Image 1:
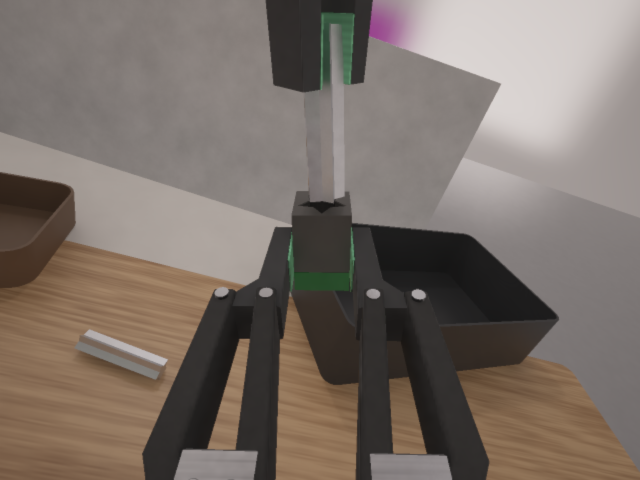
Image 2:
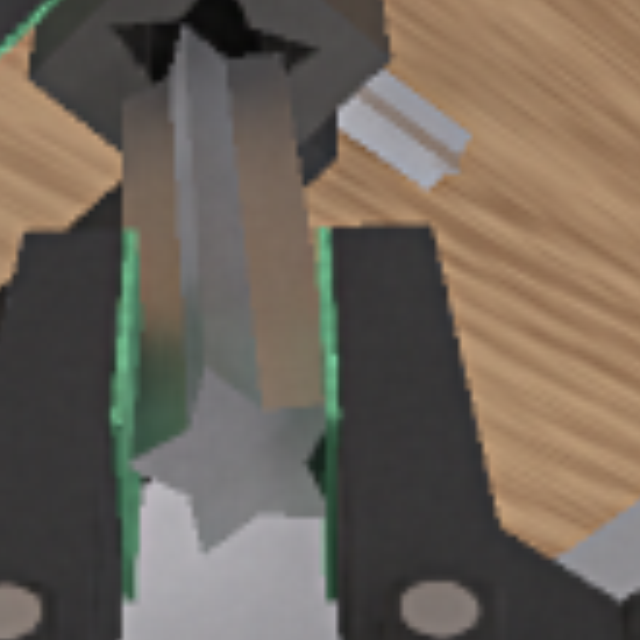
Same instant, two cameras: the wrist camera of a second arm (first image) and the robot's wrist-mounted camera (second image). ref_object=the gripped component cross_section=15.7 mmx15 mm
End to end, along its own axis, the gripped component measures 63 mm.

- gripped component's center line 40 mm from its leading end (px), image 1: (321, 95)
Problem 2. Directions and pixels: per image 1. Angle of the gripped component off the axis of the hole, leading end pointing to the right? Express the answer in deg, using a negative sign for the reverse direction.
2
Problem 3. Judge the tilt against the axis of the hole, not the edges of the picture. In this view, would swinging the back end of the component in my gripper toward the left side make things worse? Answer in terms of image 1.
Yes
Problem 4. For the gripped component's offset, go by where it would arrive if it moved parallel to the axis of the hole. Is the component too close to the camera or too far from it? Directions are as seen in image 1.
Too close
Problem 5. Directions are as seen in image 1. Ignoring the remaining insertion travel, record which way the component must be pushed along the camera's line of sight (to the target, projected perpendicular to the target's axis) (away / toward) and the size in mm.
Away, 1.4 mm
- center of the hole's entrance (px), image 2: (209, 69)
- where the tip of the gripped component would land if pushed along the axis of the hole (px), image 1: (325, 203)
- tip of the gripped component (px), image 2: (209, 100)
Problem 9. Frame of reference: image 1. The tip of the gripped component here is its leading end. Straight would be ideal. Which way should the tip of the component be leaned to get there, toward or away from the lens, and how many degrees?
Away from the lens, 5°
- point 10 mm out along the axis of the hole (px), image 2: (209, 120)
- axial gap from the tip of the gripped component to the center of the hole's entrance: 2.9 mm
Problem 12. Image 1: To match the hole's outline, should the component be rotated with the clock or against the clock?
with
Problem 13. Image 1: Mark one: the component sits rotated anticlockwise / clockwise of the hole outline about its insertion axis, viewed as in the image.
anticlockwise
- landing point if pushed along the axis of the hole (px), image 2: (209, 86)
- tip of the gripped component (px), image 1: (325, 197)
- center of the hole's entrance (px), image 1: (322, 202)
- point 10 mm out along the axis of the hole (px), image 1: (322, 180)
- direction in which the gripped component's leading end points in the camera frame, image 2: [-0.04, -0.50, 0.86]
